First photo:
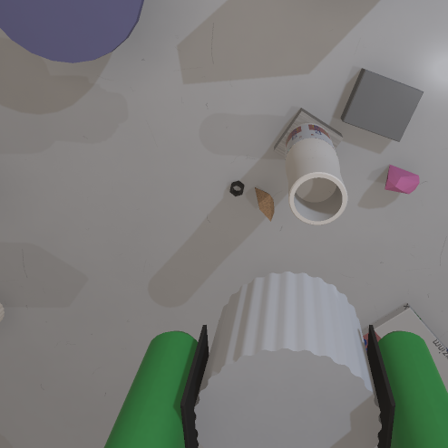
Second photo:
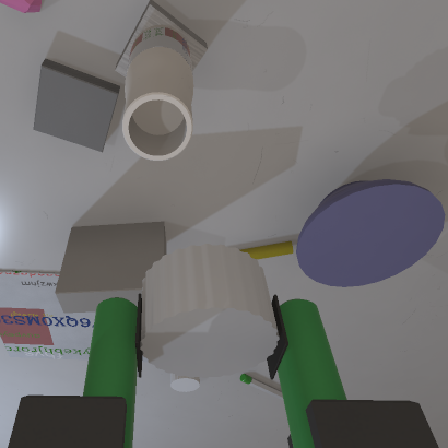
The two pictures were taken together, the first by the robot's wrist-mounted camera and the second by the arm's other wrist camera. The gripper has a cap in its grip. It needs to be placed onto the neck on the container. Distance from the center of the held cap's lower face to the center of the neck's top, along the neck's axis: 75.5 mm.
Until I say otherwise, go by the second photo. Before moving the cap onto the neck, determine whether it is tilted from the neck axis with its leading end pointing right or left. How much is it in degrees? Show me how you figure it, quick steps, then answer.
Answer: Leading end at (202, 287)
10 mm back along its center line: (205, 317)
If it were straight, that would be at (205, 316)
The difference has a component of 0.8 px right
At about 3.88 px/mm, that's 0.8 / 3.88 = 0.2 mm
Its back end leans asin(0.2 / 10) = 1° that way, so its leading end points left
Final answer: 1 deg left
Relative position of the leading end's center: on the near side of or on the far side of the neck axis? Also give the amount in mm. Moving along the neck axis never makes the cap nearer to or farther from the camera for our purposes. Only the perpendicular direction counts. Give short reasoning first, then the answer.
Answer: The second photo: leading end at (202, 287), neck at (157, 129)
The first photo: leading end at (289, 333), neck at (318, 199)
Let g be the gap along the axis, d the offset away from the second photo's camera, and s the offset to the right in the second photo
s ≈ 13.5 mm
In the second photo it looks 39.8 mm out along the axis: 0.45 g + 0.89 d - 0.08 s = 39.8
In the first photo it looks 29.0 mm out along the axis: 0.5 g - 0.86 d - 0.12 s = 29.0
Solving: g = 75.0 mm, d = 8.0 mm
Final answer: 8.0 mm to the far side
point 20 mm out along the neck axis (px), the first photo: (322, 224)
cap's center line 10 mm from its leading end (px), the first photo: (288, 375)
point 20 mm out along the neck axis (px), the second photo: (156, 156)
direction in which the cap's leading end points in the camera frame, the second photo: [0.00, -0.78, 0.63]
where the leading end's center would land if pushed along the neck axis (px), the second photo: (192, 147)
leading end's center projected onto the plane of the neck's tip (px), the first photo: (288, 185)
